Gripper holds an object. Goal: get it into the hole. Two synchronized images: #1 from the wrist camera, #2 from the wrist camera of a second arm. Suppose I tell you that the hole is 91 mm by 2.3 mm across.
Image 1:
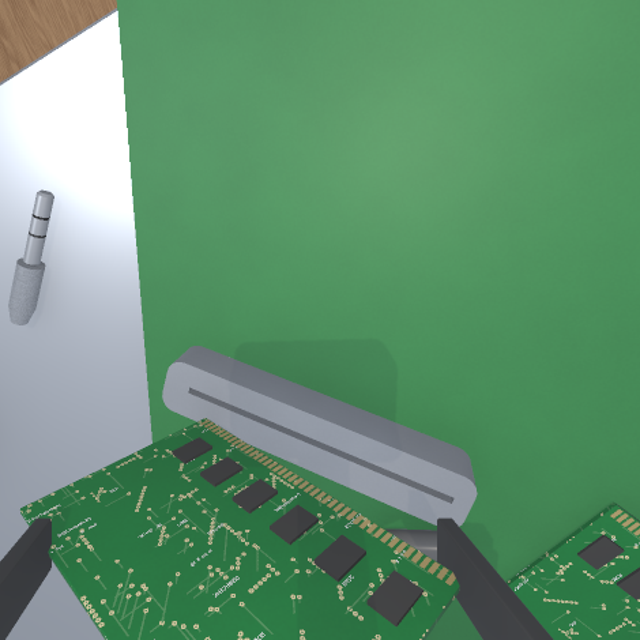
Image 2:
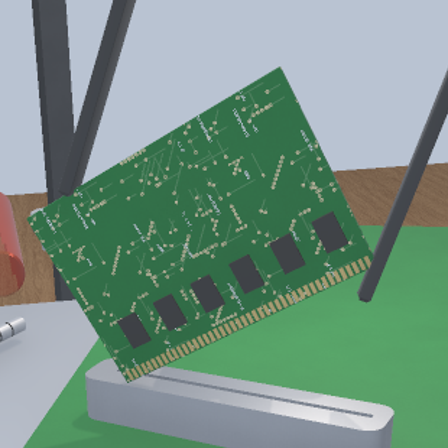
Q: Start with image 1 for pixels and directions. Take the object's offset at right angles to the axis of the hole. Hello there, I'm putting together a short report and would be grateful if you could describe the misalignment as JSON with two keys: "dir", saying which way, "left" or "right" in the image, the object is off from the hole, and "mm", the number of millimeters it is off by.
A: {"dir": "right", "mm": 1.5}

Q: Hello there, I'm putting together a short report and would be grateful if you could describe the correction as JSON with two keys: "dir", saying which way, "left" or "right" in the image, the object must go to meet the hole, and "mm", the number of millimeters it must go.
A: {"dir": "left", "mm": 1.5}

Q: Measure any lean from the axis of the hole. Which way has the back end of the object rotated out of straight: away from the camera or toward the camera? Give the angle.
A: Away from the camera, 8°

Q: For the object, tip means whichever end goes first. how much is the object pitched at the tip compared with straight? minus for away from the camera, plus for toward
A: +8°

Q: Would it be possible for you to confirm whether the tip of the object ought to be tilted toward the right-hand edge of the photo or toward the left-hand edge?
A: It ought to be tilted toward the left-hand edge.

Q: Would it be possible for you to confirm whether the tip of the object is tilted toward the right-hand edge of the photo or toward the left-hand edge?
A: It is tilted toward the right-hand edge.

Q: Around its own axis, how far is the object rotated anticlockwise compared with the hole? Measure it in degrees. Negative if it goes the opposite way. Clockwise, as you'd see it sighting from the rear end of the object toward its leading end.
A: 15

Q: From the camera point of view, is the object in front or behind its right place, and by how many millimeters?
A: In front, 1.7 mm

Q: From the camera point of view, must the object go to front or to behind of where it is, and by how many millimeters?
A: To behind, 1.7 mm
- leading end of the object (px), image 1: x=305, y=481
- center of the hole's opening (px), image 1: x=312, y=442
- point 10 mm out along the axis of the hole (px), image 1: x=306, y=459
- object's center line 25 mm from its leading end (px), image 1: x=241, y=528
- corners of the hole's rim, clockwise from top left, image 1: x=193, y=389, x=449, y=495, x=446, y=501, x=192, y=394
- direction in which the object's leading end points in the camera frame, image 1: [0.73, -0.18, 0.66]
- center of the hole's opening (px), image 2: x=237, y=391
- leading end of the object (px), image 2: x=244, y=327
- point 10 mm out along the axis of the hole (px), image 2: x=237, y=363
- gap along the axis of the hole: 22.0 mm
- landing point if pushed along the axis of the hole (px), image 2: x=243, y=390
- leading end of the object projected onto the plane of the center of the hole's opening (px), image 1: x=318, y=439
